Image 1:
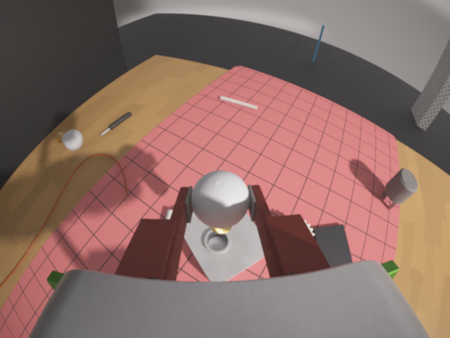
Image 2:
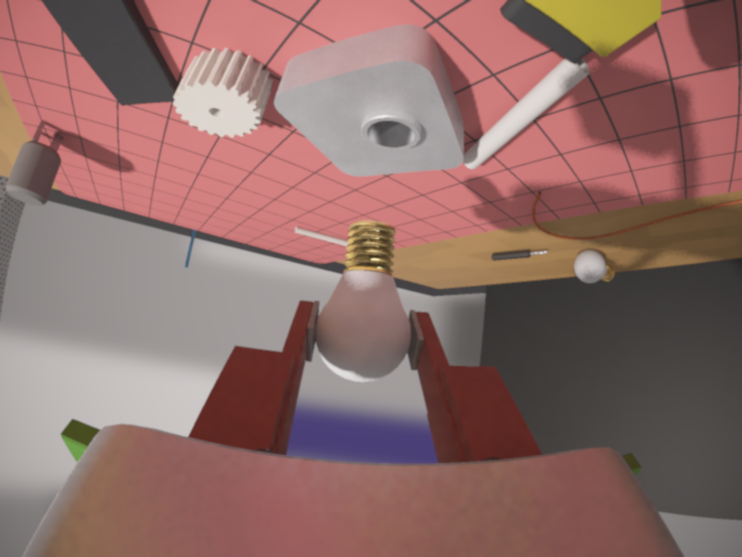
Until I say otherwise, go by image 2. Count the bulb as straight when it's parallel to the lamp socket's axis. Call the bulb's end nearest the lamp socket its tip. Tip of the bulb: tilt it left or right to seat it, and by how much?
Right by 2.0°
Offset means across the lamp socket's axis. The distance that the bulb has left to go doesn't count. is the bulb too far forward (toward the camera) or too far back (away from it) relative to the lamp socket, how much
too far back, 2 mm
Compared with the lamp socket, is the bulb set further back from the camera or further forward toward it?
Further back
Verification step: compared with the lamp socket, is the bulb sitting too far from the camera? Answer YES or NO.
YES
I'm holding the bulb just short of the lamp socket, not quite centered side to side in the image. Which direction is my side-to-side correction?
Rightward.
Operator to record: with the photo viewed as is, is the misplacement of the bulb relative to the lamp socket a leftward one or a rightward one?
Leftward
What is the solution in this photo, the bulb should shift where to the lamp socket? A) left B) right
B
